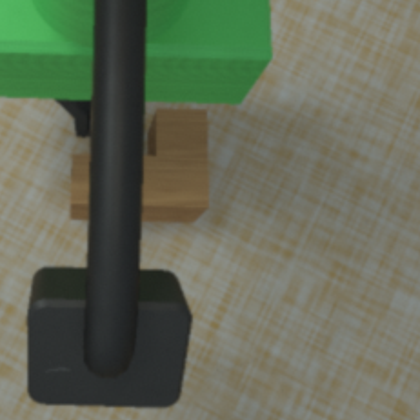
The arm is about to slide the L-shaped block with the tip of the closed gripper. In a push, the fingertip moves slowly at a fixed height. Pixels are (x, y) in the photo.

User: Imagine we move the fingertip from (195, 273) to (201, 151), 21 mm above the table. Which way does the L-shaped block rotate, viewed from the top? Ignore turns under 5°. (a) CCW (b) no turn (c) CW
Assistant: a
